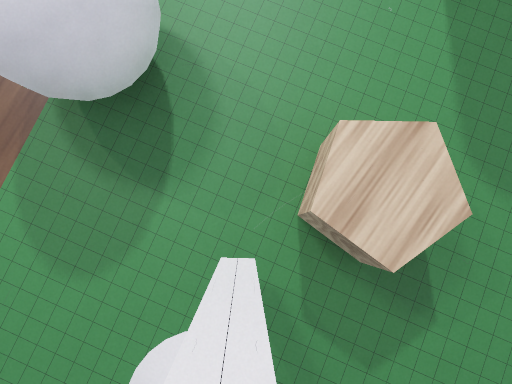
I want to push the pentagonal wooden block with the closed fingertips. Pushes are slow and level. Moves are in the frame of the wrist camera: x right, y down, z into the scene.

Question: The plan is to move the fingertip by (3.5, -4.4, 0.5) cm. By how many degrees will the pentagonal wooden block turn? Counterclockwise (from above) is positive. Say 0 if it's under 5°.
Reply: -36

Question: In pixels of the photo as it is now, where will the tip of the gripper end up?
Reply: (326, 156)

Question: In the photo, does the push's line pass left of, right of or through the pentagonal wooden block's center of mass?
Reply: Left of it

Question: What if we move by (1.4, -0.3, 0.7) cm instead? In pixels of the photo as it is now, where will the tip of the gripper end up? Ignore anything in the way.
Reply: (273, 256)

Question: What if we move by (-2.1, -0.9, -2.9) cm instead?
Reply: (159, 261)

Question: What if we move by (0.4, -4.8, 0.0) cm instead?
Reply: (248, 143)
